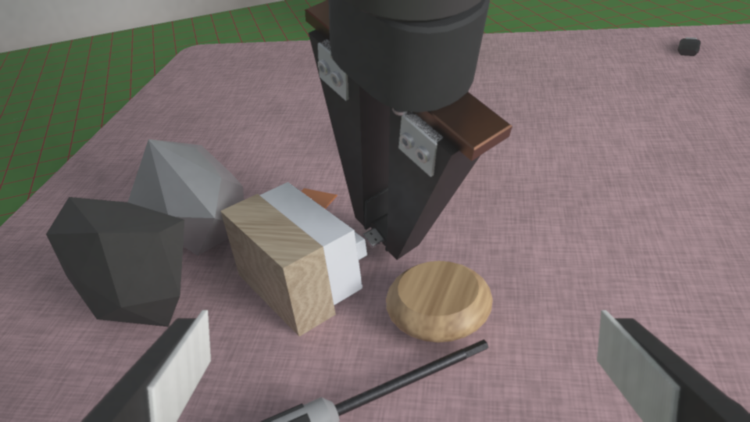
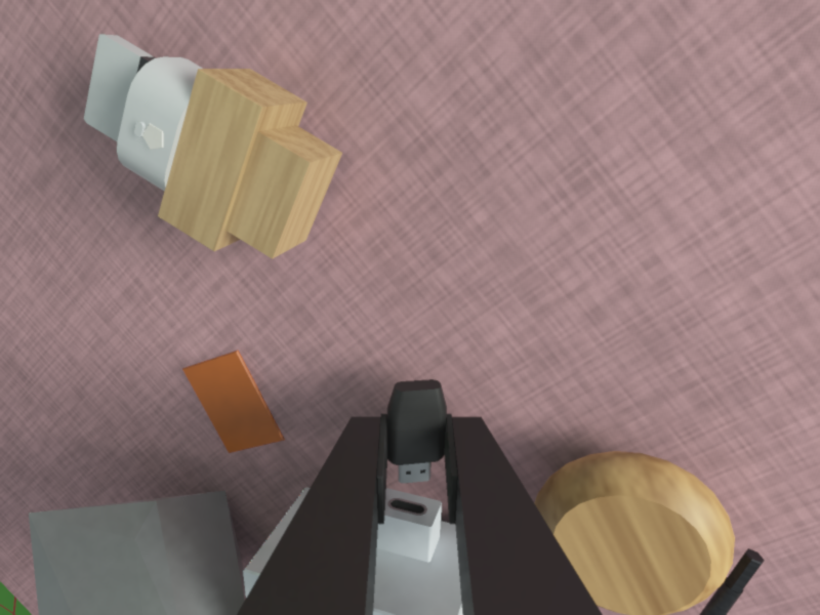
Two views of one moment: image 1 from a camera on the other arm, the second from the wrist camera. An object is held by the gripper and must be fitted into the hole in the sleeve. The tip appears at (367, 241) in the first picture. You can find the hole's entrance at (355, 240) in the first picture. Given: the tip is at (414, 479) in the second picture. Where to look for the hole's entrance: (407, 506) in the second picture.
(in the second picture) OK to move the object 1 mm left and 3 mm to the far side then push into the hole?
No. That move goes the wrong way. Roll the object 28 degrees clockwise, as seen from its rear end. Shift the object 1 mm left and 3 mm to the near side. Then slide it straight in.

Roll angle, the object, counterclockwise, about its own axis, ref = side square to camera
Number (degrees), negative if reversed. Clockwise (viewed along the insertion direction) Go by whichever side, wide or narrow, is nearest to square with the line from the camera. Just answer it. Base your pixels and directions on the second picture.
12

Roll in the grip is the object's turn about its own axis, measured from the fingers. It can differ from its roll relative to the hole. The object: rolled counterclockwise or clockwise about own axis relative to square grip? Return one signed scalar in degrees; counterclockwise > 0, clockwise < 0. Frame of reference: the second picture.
10

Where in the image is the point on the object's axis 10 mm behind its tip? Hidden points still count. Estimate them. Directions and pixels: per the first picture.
(383, 231)

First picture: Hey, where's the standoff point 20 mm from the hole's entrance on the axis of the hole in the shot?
(389, 221)

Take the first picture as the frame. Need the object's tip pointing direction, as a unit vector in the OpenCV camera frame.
[-0.78, 0.42, -0.46]

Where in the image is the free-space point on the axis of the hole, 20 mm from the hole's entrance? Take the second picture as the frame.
(409, 439)

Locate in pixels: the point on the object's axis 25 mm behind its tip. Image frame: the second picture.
(417, 393)

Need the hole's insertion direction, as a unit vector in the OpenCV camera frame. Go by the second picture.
[-0.03, 0.92, 0.38]

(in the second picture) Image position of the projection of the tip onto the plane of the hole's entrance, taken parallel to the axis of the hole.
(413, 498)

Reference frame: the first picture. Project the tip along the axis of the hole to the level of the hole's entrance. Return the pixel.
(357, 246)
